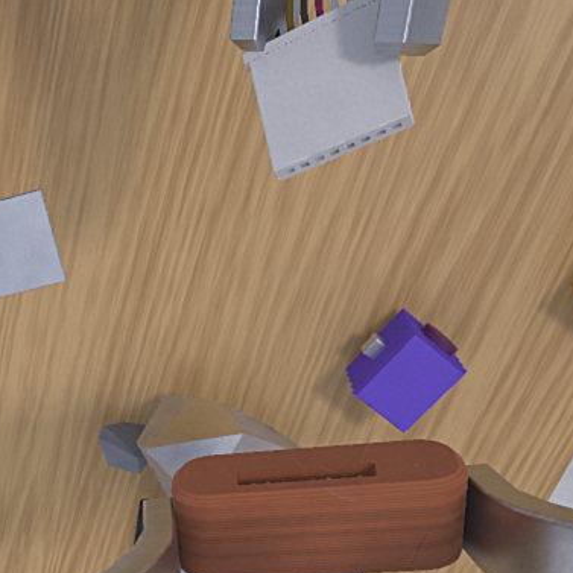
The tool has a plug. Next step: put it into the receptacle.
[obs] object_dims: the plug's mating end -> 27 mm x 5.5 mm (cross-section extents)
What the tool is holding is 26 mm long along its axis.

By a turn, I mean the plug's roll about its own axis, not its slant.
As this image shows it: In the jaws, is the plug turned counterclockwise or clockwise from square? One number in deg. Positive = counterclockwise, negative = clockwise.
-11

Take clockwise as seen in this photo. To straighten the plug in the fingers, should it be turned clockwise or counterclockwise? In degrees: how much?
Counterclockwise, 11 degrees

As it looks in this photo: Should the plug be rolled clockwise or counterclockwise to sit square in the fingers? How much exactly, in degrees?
Counterclockwise, 11 degrees

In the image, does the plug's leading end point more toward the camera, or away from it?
Toward

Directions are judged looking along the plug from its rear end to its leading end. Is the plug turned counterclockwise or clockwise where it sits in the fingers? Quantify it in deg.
Counterclockwise, 11 degrees
